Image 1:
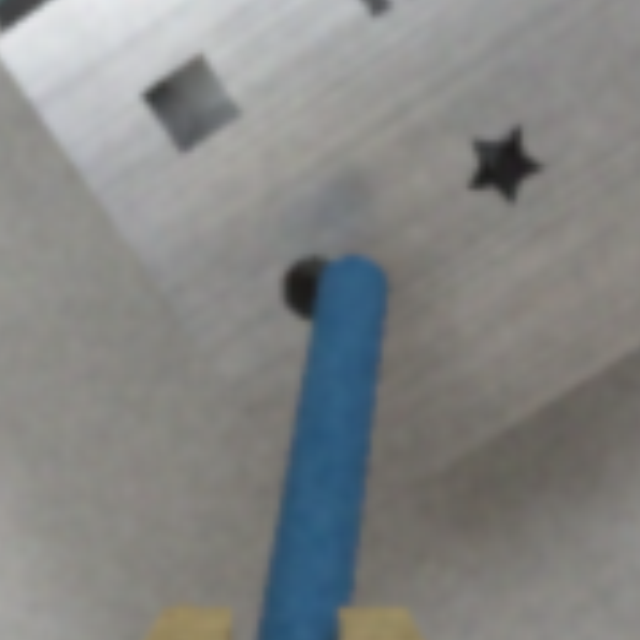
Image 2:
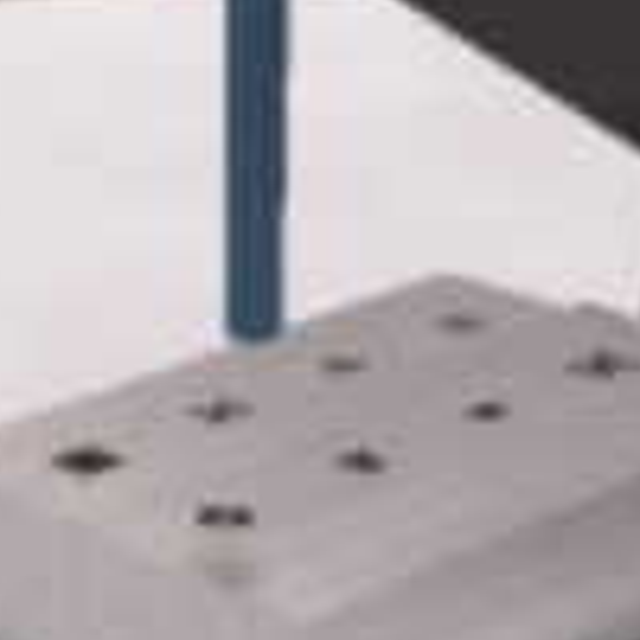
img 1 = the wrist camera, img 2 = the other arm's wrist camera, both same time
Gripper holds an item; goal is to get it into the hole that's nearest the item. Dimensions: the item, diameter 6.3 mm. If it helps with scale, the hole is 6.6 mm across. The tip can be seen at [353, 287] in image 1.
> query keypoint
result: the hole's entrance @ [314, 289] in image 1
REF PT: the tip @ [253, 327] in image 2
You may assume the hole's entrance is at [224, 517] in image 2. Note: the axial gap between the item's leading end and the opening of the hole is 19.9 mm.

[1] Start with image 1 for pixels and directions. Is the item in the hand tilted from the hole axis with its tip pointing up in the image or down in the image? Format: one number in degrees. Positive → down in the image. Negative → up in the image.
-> -15

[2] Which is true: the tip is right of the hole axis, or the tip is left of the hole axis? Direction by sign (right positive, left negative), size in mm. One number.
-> 3.3

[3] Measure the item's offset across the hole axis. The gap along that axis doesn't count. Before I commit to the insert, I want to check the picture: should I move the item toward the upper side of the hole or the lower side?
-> Move it toward the lower side in the picture.

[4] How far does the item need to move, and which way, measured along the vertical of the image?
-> 4.7 mm toward the bottom
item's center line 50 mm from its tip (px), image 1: [304, 623]
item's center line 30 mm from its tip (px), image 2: [256, 76]
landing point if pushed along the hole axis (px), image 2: [244, 497]
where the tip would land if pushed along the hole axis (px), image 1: [348, 241]

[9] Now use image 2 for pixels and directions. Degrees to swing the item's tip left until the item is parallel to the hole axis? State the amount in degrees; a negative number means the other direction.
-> 2

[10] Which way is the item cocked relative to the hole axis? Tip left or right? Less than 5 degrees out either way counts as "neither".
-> neither
